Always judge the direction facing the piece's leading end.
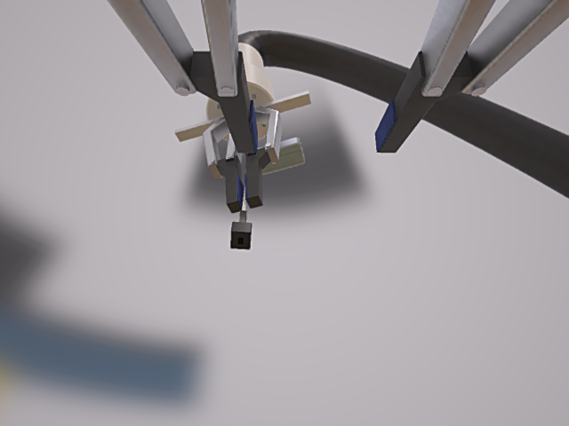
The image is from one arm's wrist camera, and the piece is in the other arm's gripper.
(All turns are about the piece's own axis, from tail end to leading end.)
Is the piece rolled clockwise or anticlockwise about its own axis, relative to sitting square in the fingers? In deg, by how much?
clockwise, 22°
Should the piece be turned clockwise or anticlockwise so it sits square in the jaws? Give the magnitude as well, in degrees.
anticlockwise, 22°
